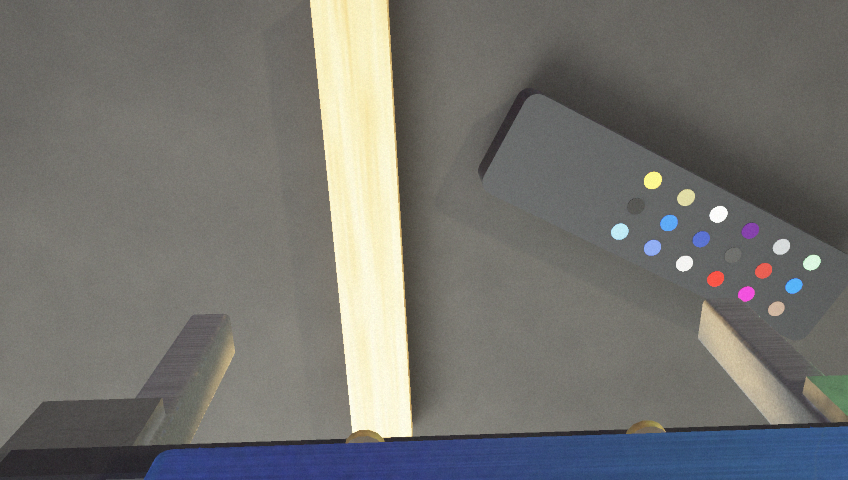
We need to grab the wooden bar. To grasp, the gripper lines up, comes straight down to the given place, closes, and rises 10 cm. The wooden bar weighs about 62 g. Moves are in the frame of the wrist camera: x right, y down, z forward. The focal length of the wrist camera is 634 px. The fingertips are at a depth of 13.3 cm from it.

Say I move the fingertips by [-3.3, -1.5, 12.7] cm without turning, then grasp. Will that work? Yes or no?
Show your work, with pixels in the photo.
Open fingertips: [245, 252] and [484, 245]
Their height above the table: 1.5 cm
Way in: clear.
The fingers overlap it by 0.4 cm from their tips.
Width at the pads: 2.6 cm
Once gripped, the pads press on it head-on.
Weight: about 62 g
Center of mass: [369, 245], 0.1 cm horizontally from the middle of where it's gripped
The pads can hold that.
Answer: Yes

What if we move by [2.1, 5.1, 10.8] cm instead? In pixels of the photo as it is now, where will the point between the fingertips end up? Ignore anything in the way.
[502, 421]
